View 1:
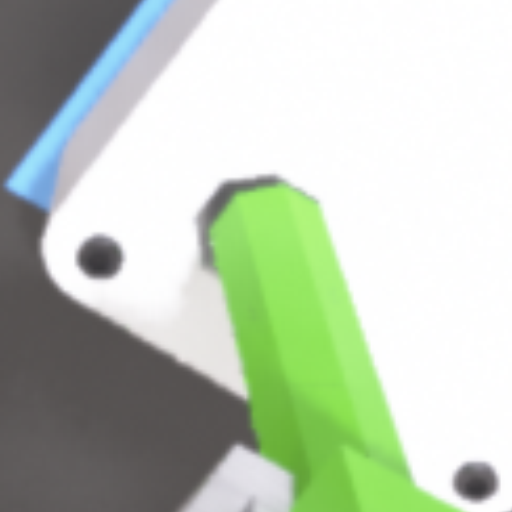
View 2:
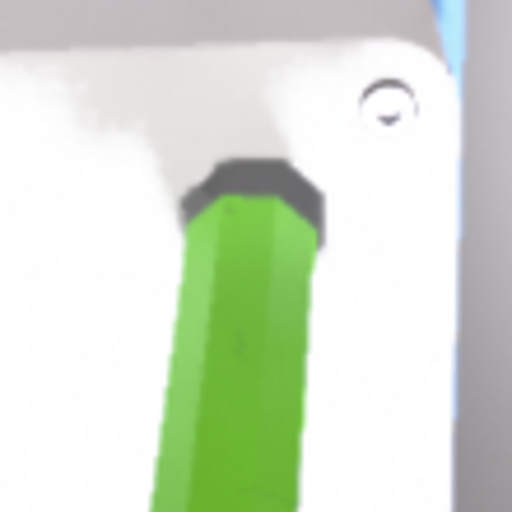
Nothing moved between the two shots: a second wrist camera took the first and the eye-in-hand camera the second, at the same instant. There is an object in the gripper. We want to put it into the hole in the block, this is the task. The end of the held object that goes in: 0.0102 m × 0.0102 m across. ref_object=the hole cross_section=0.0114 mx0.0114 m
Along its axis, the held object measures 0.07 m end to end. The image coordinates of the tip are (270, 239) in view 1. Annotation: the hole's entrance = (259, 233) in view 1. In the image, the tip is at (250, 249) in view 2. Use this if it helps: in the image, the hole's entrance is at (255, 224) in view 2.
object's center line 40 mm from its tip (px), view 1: (343, 496)
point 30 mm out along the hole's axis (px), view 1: (251, 428)
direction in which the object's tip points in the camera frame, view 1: [-0.11, -0.43, 0.90]
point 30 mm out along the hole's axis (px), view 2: (273, 436)
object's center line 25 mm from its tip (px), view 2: (230, 459)
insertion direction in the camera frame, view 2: [0.04, -0.47, 0.88]
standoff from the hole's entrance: 2.0 mm
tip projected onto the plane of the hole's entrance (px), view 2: (249, 237)
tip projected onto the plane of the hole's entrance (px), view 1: (270, 227)
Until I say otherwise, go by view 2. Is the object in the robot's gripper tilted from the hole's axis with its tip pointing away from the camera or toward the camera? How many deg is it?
toward, 7°
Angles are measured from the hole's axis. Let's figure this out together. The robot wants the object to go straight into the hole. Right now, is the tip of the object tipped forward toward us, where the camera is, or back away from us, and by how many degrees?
Forward toward us, 7 degrees.
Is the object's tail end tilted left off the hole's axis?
yes
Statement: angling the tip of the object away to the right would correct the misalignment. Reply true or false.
false
